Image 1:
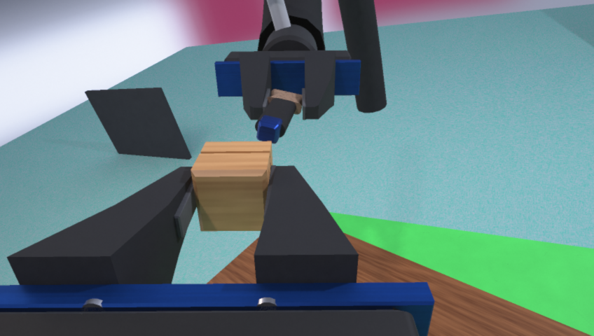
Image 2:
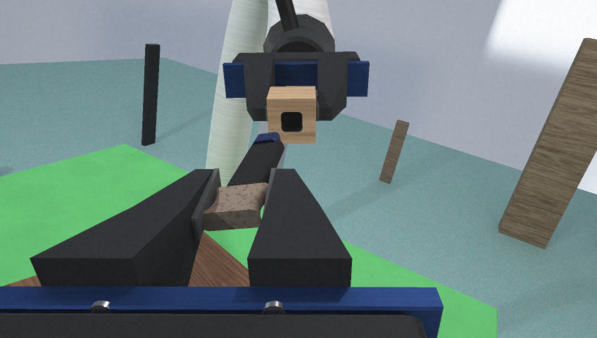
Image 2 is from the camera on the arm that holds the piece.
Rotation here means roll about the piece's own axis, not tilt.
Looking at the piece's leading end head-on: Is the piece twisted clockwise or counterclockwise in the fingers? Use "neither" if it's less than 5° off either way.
Clockwise
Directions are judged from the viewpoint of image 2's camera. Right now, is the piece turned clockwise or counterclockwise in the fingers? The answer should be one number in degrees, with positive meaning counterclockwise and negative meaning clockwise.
+11
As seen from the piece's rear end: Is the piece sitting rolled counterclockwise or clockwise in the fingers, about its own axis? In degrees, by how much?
Counterclockwise, 11°
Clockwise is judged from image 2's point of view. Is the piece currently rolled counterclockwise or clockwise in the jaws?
Counterclockwise
